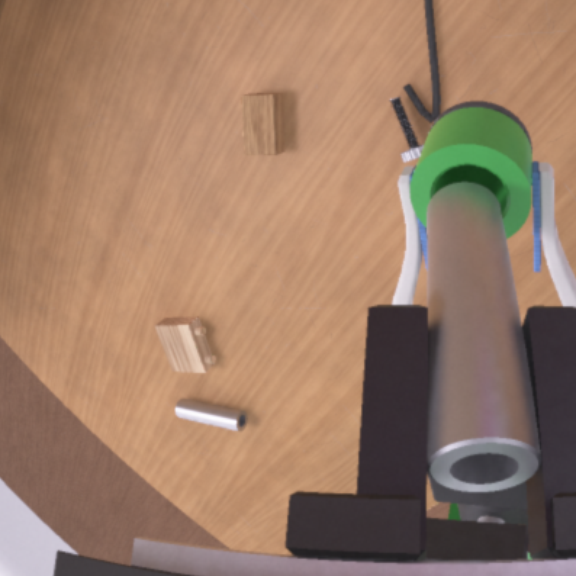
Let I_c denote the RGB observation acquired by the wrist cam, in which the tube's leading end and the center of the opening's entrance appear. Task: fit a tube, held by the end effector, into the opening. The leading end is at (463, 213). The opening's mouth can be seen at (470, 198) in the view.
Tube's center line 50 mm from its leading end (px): (476, 357)
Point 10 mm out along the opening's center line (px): (466, 219)
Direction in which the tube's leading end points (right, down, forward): [0.03, -0.75, 0.66]
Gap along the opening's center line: 4.1 mm
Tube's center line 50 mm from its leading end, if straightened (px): (434, 354)

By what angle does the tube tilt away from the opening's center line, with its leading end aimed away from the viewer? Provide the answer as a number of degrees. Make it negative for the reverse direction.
1

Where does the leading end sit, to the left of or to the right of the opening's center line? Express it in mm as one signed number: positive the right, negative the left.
-0.9

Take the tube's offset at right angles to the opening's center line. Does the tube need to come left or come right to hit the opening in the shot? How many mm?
Right, 0.9 mm

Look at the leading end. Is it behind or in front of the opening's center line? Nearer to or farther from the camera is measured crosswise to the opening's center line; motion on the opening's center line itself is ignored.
Behind

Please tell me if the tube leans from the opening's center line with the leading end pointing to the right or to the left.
Left

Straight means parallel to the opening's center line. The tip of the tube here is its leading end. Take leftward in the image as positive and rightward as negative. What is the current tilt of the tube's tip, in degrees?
10°
